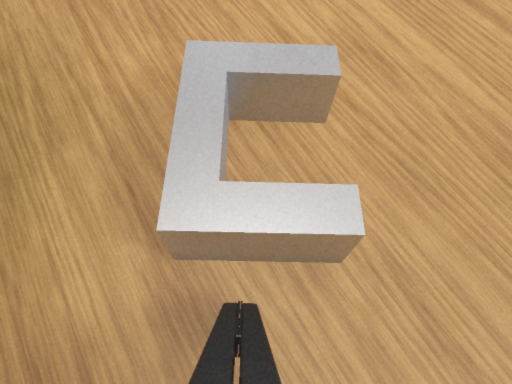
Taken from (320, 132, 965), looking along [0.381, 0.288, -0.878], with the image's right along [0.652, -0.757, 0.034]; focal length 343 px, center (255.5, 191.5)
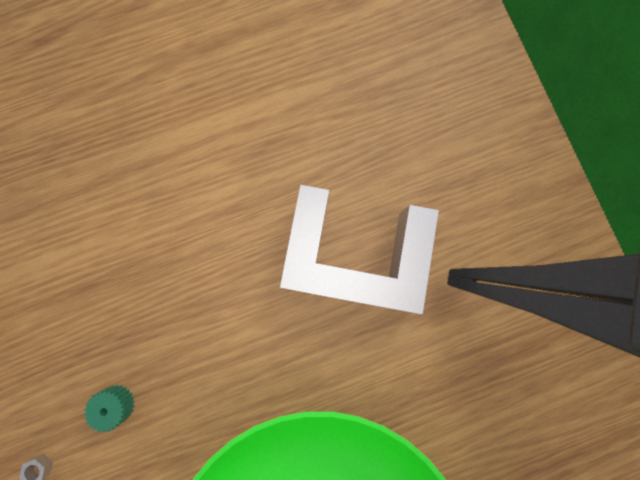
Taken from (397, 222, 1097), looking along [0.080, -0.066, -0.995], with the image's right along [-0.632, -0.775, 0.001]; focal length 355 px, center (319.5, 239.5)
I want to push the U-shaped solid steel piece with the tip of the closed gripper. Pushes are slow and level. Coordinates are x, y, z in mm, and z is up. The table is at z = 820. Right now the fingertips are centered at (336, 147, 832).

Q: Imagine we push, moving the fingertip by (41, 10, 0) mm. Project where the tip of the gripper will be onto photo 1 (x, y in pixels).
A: (287, 219)

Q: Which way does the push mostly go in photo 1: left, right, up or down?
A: up

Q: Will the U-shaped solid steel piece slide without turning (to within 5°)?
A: No

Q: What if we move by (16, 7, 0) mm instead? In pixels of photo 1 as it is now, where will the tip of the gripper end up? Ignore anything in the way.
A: (252, 266)
